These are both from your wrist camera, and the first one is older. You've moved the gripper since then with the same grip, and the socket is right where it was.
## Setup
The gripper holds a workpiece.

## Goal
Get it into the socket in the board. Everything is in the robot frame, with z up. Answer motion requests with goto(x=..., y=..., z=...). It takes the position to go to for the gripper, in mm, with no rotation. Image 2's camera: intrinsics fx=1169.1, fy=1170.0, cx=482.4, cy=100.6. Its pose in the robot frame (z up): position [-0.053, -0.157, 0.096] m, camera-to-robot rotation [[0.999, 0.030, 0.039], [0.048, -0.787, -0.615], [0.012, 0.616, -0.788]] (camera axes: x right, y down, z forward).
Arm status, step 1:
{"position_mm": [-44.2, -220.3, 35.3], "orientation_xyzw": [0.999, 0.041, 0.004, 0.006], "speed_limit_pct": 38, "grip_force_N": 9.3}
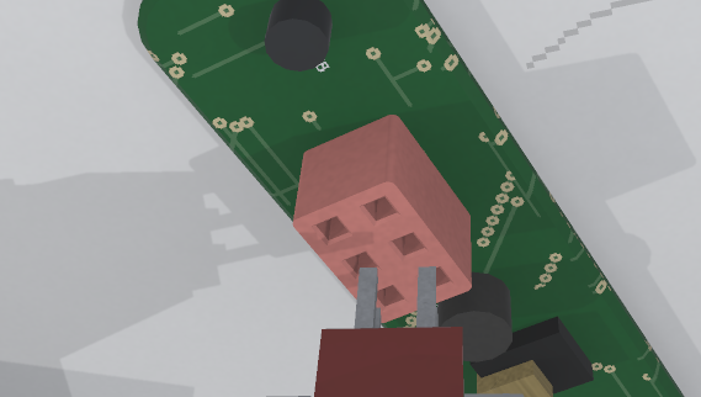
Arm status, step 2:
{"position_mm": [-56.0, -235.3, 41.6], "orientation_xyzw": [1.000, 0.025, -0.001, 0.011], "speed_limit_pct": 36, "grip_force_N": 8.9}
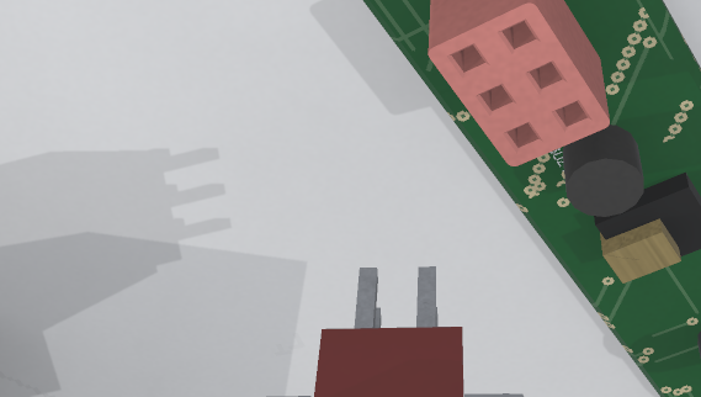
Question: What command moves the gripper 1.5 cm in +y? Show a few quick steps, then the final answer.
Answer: Now at [-56.0, -235.3, 41.6]
Move by [0.0, 15.0, 0.0]
x: -56.0 + 0.0 = -56.0
y: -235.3 + 15.0 = -220.3
z: 41.6 + 0.0 = 41.6
=> goto(x=-56.0, y=-220.3, z=41.6)
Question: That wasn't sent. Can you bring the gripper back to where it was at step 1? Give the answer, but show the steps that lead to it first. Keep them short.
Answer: Now at [-56.0, -235.3, 41.6]
Move by [11.8, 15.0, -6.3]
x: -56.0 + 11.8 = -44.2
y: -235.3 + 15.0 = -220.3
z: 41.6 - 6.3 = 35.3
=> goto(x=-44.2, y=-220.3, z=35.3)
